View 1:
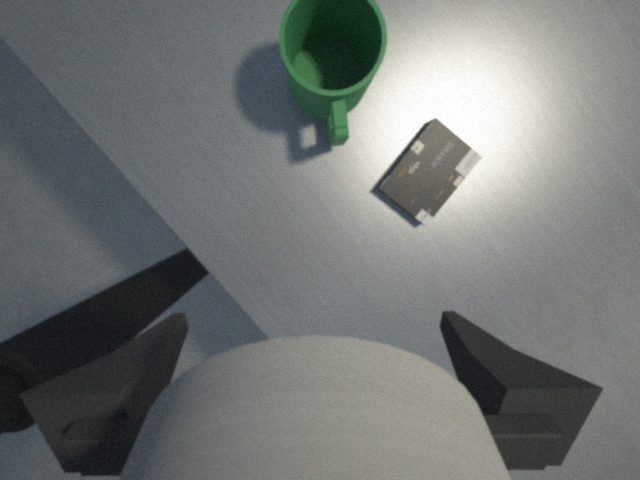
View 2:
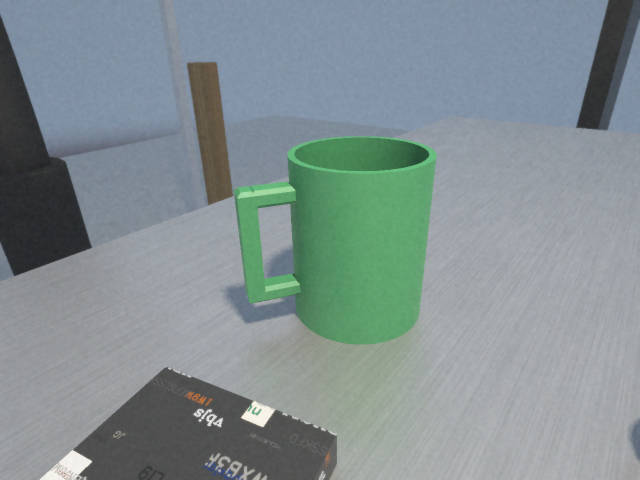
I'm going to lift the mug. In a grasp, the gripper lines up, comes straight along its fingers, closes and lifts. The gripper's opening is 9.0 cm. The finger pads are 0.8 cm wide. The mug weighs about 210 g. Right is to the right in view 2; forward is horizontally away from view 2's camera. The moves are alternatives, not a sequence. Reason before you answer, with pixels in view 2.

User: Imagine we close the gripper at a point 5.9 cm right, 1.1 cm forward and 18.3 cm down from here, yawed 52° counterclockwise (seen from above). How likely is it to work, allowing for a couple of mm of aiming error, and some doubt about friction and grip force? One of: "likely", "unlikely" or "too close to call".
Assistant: Open fingertips: (138, 217) and (272, 245)
Their height above the table: 5.4 cm
Way in: clear.
The fingers overlap it by 2.3 cm from their tips.
They only catch its edge, so the first finger pushes it aside.
Answer: unlikely

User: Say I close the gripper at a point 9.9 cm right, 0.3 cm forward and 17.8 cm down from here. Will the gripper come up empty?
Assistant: Open fingertips: (263, 196) and (284, 269)
Their height above the table: 5.9 cm
Way in: clear.
The fingers overlap it by 2.4 cm from their tips.
Width at the pads: 1.3 cm
Once gripped, the pads press on it head-on.
Weight: about 210 g
Center of mass: (348, 246)
The pads can hold that.
Answer: No

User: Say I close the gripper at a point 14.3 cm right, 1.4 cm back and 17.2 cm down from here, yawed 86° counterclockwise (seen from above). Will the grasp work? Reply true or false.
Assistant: Open fingertips: (264, 234) and (454, 219)
Their height above the table: 6.6 cm
Way in: clear.
The fingers overlap it by 2.6 cm from their tips.
They meet a corner or a slope.
That's too steep for friction to hold.
Answer: false
